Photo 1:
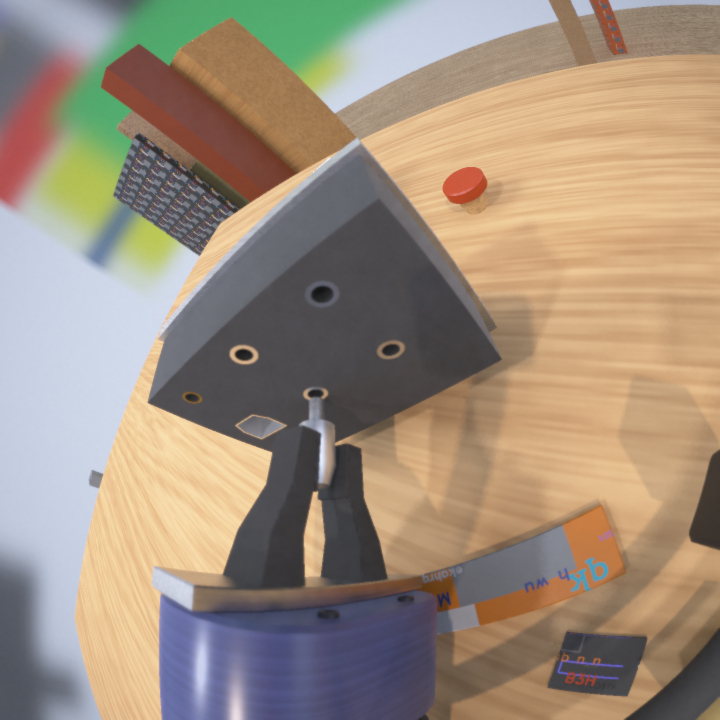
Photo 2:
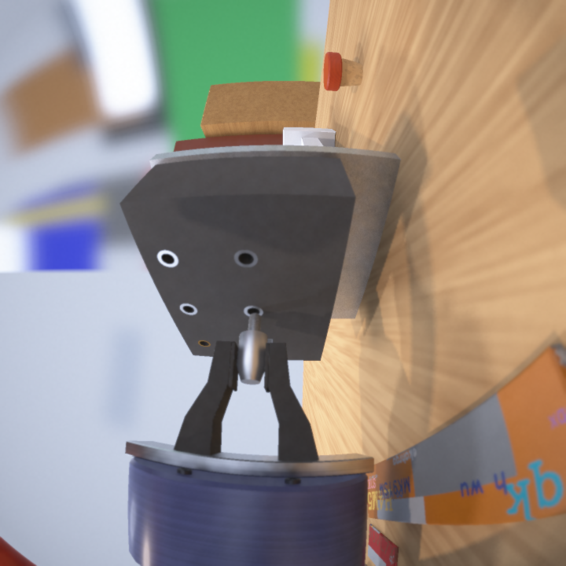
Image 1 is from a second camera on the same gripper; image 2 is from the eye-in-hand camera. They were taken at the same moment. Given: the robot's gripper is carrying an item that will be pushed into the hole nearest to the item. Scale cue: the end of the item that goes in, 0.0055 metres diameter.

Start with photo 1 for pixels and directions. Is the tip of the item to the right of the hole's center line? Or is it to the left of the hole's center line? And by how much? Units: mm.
right, 0.3 mm
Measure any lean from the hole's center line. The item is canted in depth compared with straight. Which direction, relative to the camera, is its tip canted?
Toward the camera
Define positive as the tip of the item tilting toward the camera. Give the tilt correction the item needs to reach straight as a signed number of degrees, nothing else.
-4
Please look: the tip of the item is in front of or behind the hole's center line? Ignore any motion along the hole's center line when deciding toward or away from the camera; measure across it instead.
behind
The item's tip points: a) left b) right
b
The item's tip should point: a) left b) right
a
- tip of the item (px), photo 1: (316, 399)
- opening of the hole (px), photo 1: (315, 393)
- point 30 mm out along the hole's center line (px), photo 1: (321, 472)
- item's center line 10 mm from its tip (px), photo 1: (316, 424)
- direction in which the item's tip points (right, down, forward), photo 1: [-0.06, -0.82, 0.57]
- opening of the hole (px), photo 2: (253, 311)
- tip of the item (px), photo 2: (255, 315)
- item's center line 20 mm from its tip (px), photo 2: (252, 355)
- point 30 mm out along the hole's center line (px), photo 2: (246, 371)
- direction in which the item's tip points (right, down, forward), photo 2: [0.02, -0.80, 0.60]
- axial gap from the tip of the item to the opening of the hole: 1.5 mm
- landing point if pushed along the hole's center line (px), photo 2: (255, 312)
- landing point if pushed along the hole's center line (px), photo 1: (316, 395)
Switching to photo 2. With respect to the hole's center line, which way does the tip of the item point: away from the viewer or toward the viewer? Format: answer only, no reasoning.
toward
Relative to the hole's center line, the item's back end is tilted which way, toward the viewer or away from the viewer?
away
